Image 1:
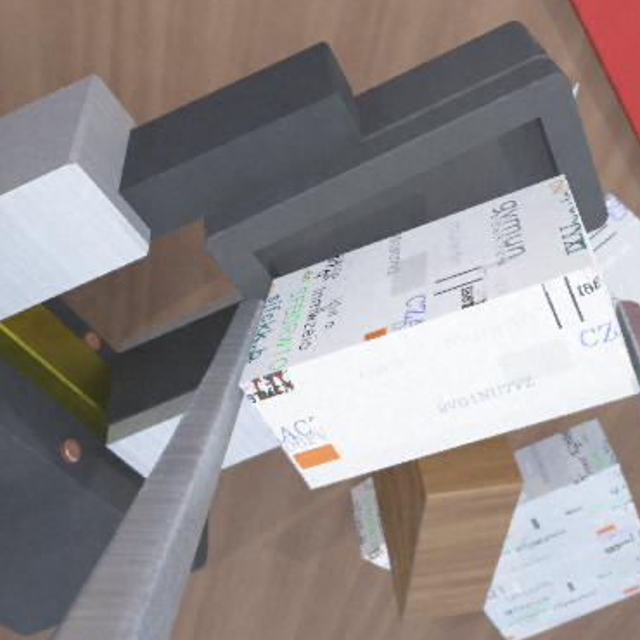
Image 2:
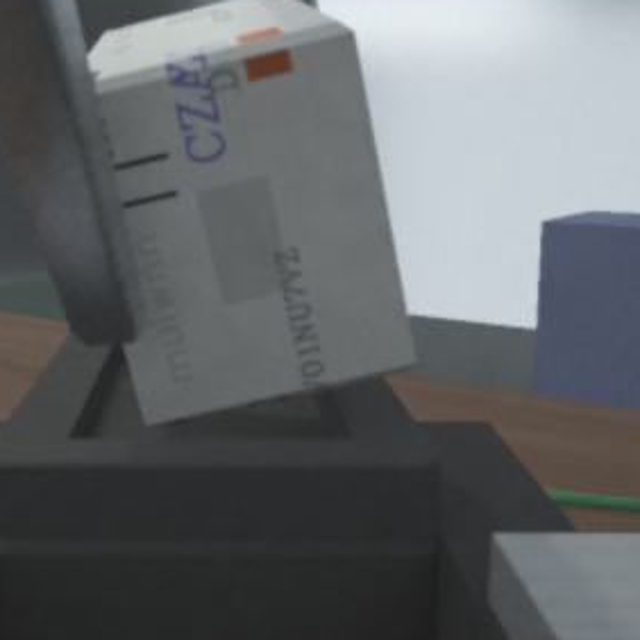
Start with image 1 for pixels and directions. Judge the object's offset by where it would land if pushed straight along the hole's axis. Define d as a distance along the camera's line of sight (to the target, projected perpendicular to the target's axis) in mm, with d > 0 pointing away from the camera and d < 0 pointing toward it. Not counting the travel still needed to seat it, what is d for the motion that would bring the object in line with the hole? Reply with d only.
-5.4
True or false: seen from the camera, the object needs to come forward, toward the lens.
True
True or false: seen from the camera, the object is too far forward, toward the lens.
False
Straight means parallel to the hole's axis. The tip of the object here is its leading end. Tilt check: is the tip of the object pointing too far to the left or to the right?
right
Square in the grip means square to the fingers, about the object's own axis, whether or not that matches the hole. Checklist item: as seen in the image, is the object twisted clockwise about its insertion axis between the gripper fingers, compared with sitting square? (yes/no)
No
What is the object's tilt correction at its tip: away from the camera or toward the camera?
The tip needs 13° toward the camera.
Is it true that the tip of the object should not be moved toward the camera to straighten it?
No
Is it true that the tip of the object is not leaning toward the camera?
Yes
